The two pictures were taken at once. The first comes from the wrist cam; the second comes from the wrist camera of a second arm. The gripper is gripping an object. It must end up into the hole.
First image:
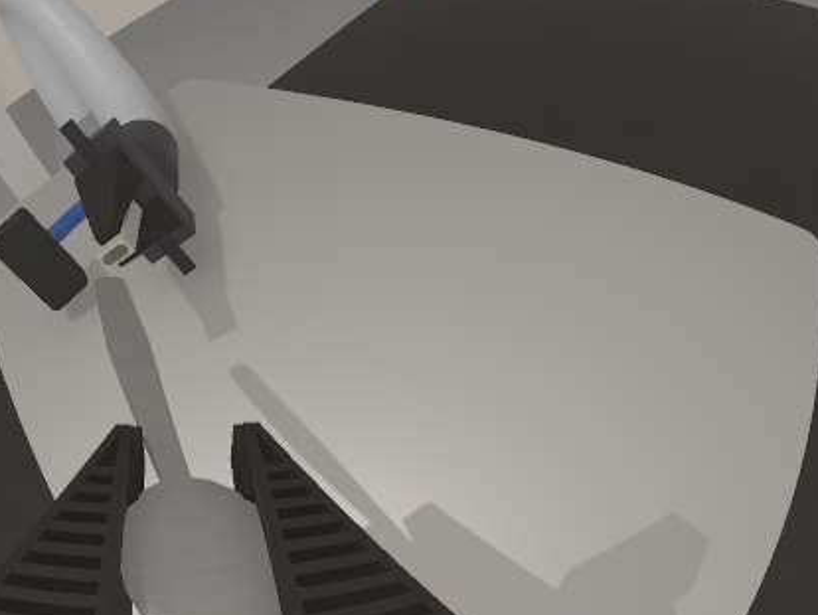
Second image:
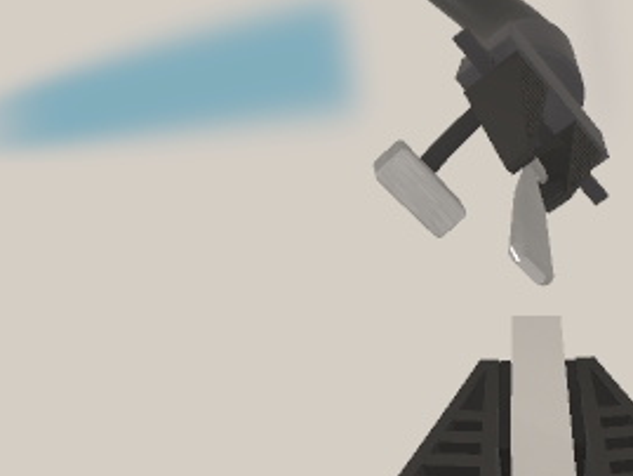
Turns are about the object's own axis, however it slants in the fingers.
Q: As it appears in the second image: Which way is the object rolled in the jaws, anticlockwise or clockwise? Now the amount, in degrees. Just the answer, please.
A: 2° anticlockwise
